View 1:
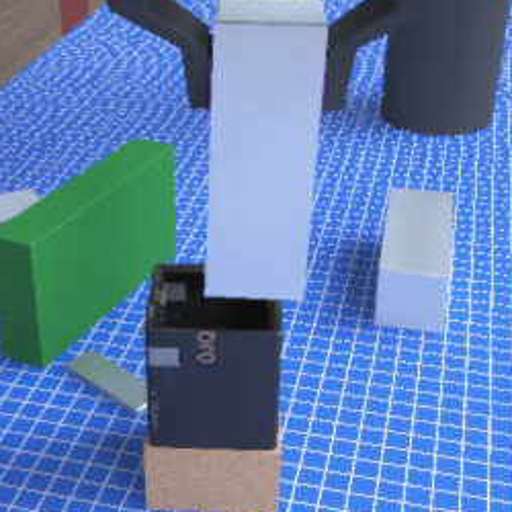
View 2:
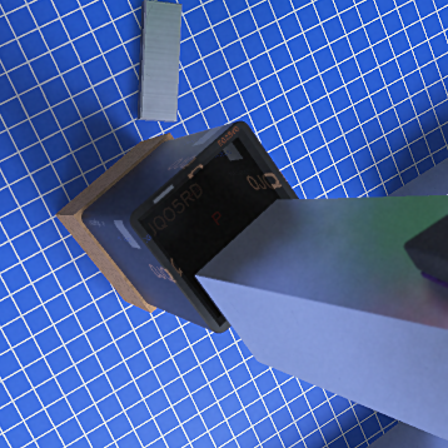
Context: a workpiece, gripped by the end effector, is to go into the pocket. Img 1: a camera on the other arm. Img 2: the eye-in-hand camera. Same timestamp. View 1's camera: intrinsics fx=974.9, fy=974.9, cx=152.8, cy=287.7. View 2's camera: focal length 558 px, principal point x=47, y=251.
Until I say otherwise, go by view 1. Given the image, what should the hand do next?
Swing the workpiece's rear end 2° nearer to the camera, pivoting on its tip. Move the workpiece 12 mm to the left and 5 mm further from the camera. Then slide it straight in.
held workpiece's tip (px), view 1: x=254, y=276
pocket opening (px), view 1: x=214, y=296
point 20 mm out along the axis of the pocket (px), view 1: x=214, y=241
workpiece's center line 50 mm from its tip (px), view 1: x=263, y=122
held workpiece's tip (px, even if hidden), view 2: x=265, y=280
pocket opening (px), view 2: x=230, y=228
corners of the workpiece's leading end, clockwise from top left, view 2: x=197, y=275, x=274, y=204, x=328, y=285, x=256, y=356
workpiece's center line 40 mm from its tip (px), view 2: x=403, y=307
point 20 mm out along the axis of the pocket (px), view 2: x=276, y=231
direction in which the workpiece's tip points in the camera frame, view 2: [-0.26, -0.07, 0.96]
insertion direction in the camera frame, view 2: [-0.22, -0.08, 0.97]
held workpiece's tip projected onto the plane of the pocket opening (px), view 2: x=242, y=275
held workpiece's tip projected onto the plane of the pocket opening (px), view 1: x=253, y=305
